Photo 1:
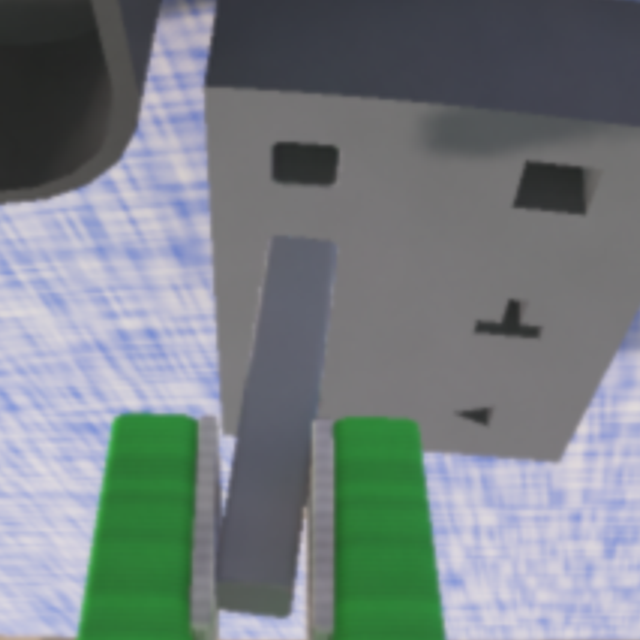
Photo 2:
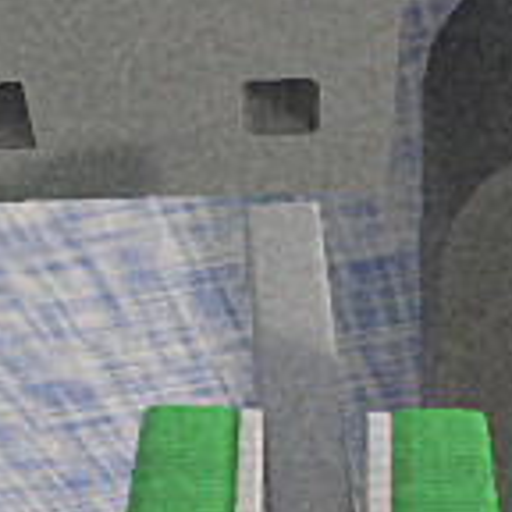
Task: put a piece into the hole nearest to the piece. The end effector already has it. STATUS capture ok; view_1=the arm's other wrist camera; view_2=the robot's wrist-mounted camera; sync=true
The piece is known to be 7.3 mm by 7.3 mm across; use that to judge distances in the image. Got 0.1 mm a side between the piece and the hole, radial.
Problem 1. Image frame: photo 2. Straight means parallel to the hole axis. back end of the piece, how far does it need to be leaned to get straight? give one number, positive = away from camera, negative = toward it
-5°

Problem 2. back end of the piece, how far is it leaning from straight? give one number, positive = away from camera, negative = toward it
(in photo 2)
+5°

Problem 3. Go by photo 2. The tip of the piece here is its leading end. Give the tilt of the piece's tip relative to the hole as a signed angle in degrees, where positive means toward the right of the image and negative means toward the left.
-3°

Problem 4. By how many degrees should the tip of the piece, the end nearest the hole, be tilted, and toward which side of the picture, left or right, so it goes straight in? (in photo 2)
3° to the right

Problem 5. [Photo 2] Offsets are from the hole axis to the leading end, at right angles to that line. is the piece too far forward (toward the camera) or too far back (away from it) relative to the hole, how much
too far back, 1.0 mm

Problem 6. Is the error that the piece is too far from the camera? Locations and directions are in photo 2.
Yes

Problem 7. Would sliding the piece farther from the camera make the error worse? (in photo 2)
Yes
